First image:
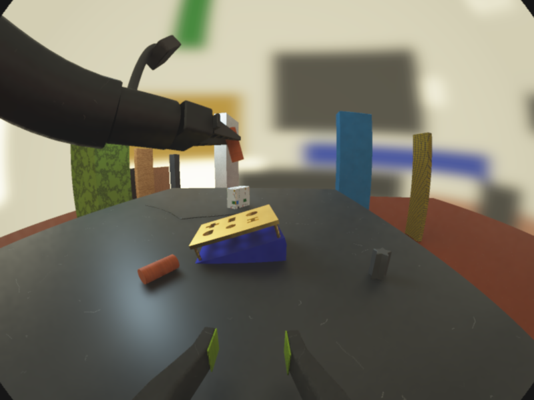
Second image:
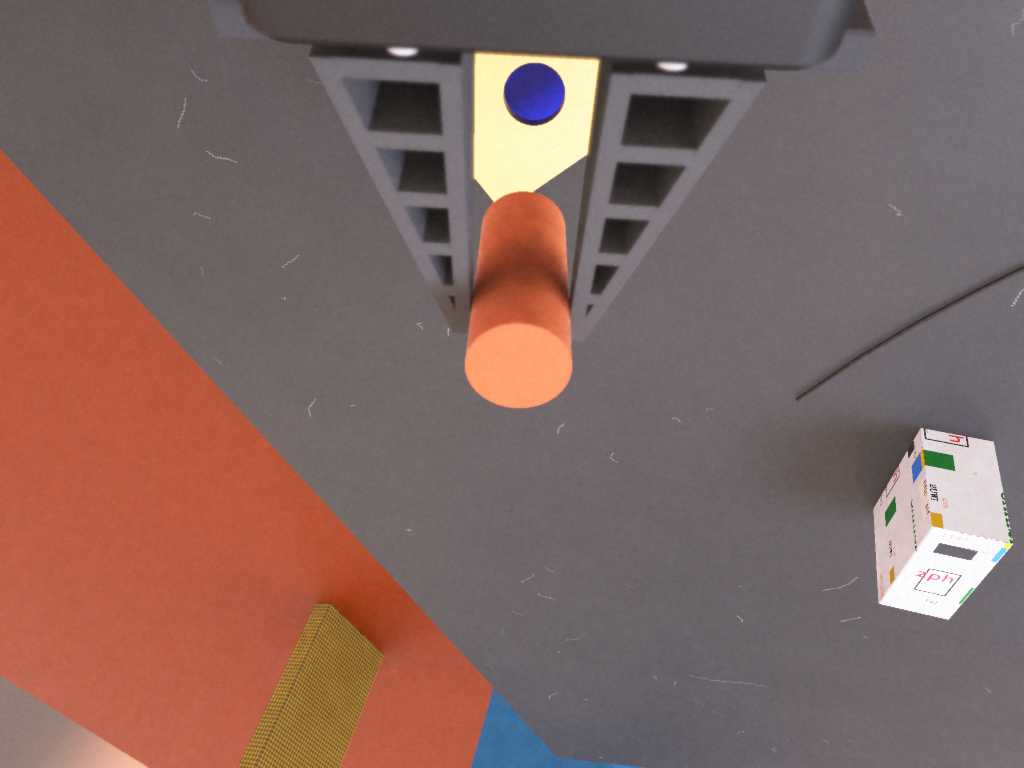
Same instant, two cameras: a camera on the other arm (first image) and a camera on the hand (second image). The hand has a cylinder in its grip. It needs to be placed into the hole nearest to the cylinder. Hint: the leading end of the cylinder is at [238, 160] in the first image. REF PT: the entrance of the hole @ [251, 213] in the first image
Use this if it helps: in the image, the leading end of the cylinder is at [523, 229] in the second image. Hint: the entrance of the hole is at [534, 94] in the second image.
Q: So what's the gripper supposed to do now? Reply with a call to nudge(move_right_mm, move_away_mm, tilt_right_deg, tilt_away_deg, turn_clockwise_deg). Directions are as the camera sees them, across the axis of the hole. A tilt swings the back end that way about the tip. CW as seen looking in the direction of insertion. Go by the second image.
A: nudge(0.5, -5.4, -1, -2, 0)
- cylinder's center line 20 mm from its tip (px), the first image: [234, 149]
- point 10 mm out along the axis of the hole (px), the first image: [249, 208]
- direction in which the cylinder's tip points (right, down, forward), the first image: [0.26, 0.95, 0.18]
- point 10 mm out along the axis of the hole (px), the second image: [533, 104]
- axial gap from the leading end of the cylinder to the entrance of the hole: 89.6 mm
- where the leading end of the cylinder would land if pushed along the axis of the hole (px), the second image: [531, 111]
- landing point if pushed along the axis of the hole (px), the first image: [253, 212]
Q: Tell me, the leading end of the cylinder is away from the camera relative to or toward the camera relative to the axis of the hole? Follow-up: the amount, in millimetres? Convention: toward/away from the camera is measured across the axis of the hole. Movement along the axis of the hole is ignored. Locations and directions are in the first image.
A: 3.7 mm away
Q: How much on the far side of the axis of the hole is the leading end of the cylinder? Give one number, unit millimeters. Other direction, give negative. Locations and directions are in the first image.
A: 3.7
